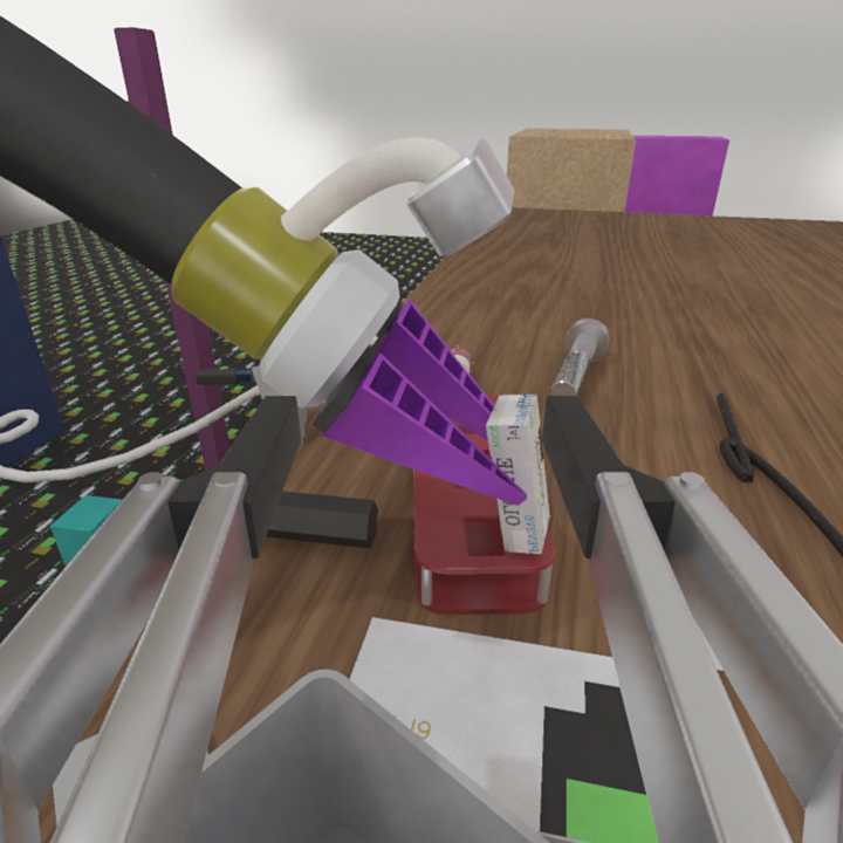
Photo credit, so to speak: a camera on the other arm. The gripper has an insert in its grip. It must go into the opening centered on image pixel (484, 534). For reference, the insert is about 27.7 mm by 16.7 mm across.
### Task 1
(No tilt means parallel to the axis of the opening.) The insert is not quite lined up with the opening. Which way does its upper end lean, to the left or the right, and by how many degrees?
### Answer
To the left, 11°

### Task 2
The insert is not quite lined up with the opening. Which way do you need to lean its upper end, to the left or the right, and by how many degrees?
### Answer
To the right, 11°

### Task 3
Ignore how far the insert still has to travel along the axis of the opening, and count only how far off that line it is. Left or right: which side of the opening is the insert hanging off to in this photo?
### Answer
right

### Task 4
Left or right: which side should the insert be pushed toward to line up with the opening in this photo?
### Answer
left

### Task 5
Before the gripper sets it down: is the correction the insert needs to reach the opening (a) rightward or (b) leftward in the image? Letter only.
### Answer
b

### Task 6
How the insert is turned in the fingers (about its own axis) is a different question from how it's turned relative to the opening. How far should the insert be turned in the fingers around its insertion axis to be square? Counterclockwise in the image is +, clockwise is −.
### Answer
7°

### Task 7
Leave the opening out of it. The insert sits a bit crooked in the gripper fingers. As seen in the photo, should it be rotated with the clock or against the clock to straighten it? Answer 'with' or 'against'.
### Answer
against

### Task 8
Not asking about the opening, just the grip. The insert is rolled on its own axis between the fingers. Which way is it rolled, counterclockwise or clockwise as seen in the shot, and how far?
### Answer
Clockwise, 7°

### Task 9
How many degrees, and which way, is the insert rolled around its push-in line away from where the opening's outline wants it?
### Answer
19° clockwise.

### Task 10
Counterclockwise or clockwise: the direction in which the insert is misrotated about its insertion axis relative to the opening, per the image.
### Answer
clockwise
